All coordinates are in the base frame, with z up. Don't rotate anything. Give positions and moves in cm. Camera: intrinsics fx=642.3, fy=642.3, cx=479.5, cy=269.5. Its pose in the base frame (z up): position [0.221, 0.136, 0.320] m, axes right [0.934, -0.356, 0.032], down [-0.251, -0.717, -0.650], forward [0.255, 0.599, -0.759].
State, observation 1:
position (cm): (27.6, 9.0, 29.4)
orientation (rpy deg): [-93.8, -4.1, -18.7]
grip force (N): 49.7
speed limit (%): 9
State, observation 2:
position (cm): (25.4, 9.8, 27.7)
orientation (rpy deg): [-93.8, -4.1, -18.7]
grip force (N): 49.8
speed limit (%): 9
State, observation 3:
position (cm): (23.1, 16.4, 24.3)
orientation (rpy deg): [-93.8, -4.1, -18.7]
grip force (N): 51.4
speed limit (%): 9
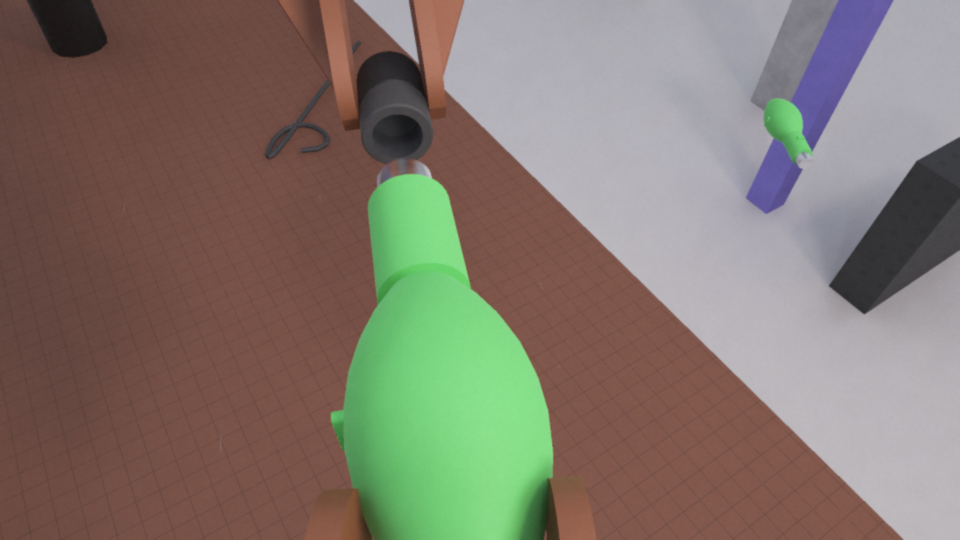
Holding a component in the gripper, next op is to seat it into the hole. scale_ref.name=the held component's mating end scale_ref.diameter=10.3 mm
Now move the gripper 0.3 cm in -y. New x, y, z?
(23.1, 16.1, 24.3)
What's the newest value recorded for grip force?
51.4 N
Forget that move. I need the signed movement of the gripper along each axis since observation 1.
(-4.5, 7.4, -5.1)
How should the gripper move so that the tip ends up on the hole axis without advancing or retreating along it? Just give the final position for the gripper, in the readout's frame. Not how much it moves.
(23.1, 16.4, 24.1)
